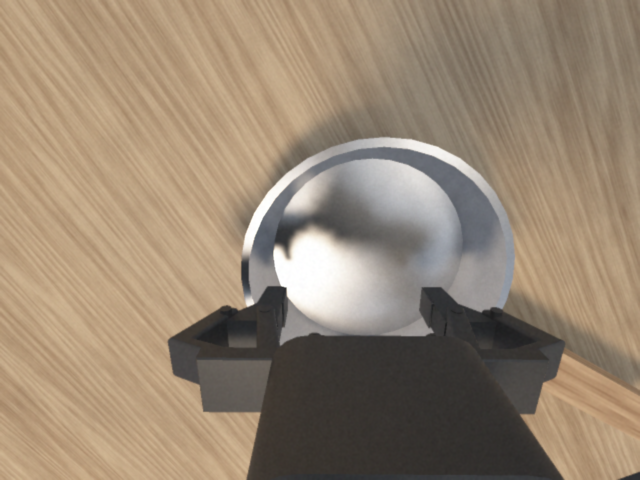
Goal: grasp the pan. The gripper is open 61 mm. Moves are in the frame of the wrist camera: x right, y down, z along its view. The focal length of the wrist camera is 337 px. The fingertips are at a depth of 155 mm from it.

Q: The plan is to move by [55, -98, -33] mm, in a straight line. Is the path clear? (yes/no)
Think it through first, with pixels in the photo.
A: Path of the gripper's tip: [353, 298] to [514, 42]
Height above the table: 32 mm to 32 mm
After 39 mm, a finger hits the pan at [494, 214].
Answer: no
